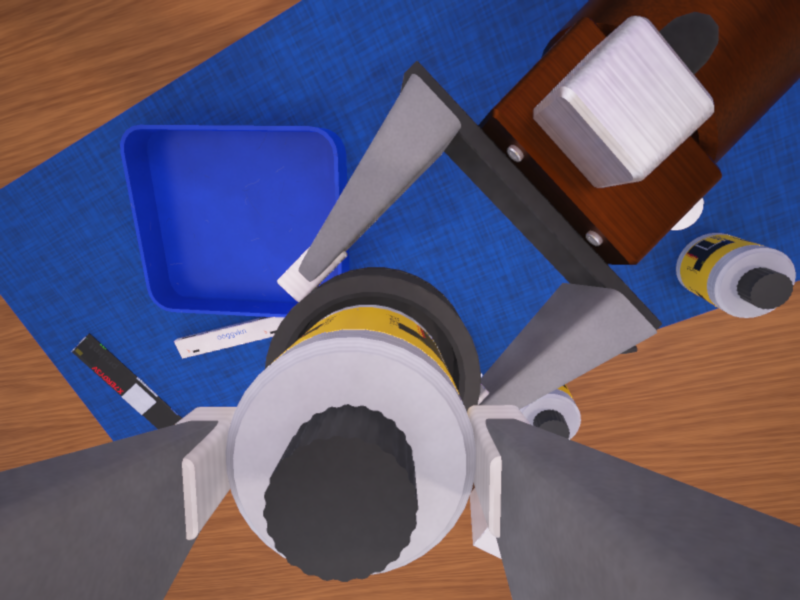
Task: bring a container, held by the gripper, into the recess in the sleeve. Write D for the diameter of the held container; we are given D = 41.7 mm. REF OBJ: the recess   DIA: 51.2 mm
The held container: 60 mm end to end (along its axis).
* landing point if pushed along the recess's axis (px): [370, 370]

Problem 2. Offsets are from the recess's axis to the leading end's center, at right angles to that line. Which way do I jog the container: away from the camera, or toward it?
away

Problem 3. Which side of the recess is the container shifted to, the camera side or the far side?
The camera side, 3.9 mm.
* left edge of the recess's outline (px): [286, 366]
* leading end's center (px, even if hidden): [368, 379]
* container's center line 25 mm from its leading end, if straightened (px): [359, 421]
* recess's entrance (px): [372, 383]
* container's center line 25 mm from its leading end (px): [361, 413]
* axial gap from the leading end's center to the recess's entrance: 7.3 mm

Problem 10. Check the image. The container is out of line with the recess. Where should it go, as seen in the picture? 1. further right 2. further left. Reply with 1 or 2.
1

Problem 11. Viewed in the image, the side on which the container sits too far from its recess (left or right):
Left
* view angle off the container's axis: 17°
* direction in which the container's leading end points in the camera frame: [-0.01, -0.11, 0.99]
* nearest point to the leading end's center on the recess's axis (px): [370, 393]

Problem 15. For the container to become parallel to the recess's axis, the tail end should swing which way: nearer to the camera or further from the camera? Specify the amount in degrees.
5° further
